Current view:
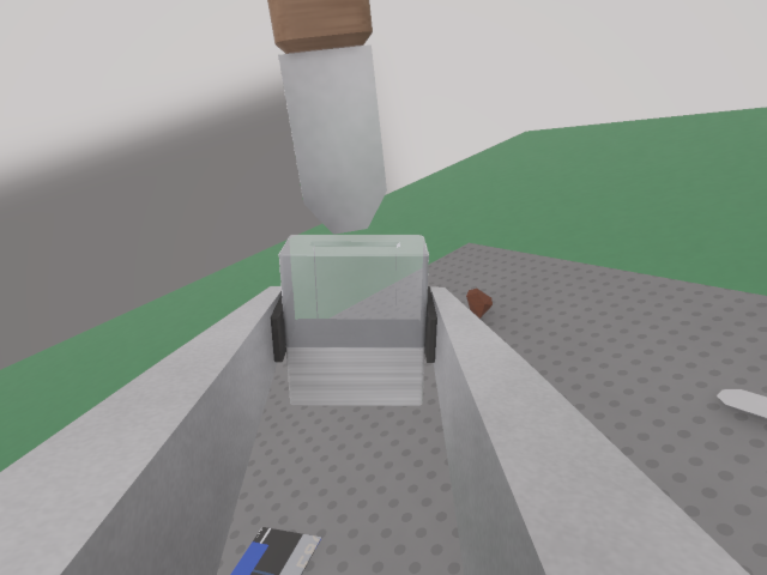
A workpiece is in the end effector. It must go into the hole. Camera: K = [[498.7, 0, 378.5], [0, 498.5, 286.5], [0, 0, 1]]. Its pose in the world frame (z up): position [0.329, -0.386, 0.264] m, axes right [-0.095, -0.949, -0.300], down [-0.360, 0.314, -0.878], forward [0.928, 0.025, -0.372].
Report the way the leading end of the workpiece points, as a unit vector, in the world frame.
[0.01, 0.19, -0.98]
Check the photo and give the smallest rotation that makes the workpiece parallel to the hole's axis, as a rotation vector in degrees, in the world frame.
[7, 0, 0]
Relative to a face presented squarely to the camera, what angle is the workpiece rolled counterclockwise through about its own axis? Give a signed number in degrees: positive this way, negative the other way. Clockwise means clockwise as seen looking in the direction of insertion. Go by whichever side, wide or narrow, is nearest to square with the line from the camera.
8
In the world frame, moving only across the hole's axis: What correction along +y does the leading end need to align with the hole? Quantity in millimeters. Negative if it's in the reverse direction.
-1.2
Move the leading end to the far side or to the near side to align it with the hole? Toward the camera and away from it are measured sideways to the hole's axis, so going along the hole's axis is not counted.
Far side
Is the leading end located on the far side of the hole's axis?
No
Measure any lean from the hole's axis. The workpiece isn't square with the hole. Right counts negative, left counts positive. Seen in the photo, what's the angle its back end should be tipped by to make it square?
-7°
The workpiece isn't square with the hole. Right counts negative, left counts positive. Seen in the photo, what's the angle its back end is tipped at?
7°
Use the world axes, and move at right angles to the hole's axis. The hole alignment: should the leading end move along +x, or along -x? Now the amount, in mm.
+x, 3.4 mm
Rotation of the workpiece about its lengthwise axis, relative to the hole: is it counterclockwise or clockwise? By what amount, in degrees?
Counterclockwise, 13°
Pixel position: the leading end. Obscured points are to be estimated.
[350, 231]
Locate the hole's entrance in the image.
[355, 243]
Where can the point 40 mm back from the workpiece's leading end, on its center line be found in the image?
[323, 39]
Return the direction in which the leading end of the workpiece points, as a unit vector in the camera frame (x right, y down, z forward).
[0.11, 0.92, 0.38]
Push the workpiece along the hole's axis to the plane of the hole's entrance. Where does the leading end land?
[350, 248]
